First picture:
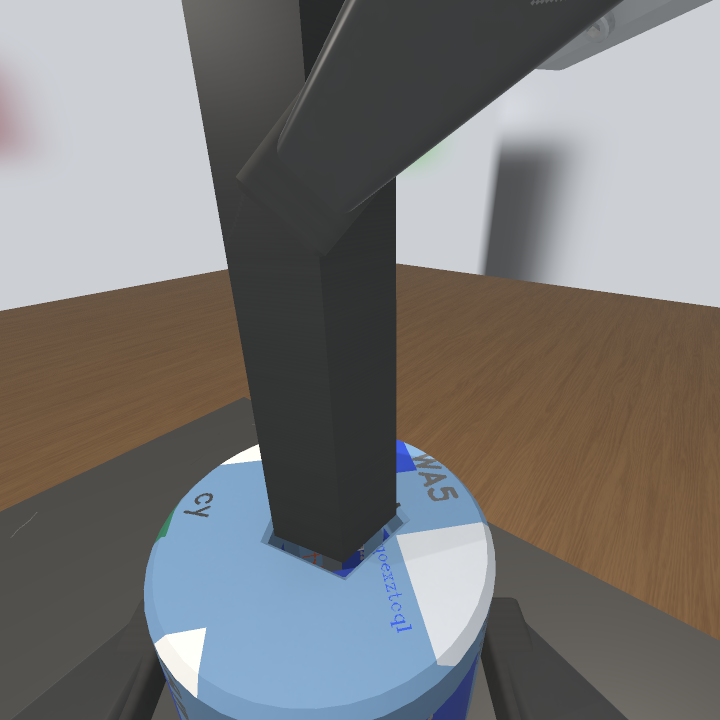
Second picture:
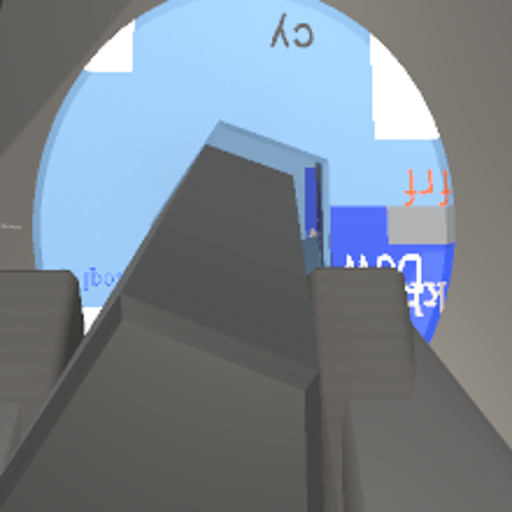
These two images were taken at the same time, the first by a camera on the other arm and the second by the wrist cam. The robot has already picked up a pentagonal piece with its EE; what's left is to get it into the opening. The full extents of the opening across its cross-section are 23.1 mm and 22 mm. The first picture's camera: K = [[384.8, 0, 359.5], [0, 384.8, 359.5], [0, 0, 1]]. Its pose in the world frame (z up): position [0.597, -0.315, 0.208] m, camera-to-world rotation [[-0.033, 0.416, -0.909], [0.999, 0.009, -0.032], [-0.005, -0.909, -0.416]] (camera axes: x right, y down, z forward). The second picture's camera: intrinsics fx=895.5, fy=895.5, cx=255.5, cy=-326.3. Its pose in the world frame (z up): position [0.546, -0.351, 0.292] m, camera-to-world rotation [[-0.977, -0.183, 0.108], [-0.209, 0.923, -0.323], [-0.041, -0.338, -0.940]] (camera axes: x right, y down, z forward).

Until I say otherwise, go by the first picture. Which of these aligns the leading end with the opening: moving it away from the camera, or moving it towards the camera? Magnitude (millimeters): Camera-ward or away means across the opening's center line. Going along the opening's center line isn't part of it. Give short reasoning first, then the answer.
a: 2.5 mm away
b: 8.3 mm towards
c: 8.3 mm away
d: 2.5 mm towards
The first picture: leading end at [334, 514], opening at [334, 512]
The second picture: leading end at [229, 227], opening at [249, 225]
Let g be the gap along the axis, d the offset away from the first picture's camera, and s the offset to the right in the first picture
s ≈ 0.0 mm
In the first picture it looks -0.3 mm out along the axis: 0.7 g + 0.71 d = -0.3
In the second picture it looks -2.5 mm across the axis (right is positive): 1.0 d + 0.07 s = -2.5
Solving: g = 2.1 mm, d = -2.5 mm
So: a
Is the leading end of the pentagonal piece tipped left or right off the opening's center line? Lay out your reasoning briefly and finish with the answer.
Leading end at [334, 514]
50 mm back along its center line: [307, 191]
If it were straight, that would be at [321, 190]
The difference has a component of 14.9 px left
At about 8.61 px/mm, that's 14.9 / 8.61 = 1.7 mm
Its rear end leans asin(1.7 / 50) = 2° that way, so its leading end points right
So: right
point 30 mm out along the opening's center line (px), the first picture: [328, 356]
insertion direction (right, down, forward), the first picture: [0.00, 0.91, 0.40]
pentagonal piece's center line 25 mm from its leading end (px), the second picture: [219, 277]
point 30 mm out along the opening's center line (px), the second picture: [238, 298]
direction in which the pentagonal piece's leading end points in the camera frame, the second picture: [0.02, 0.37, 0.93]
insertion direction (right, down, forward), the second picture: [0.03, 0.33, 0.94]
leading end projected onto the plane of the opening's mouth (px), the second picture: [230, 223]
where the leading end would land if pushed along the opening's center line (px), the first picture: [335, 523]
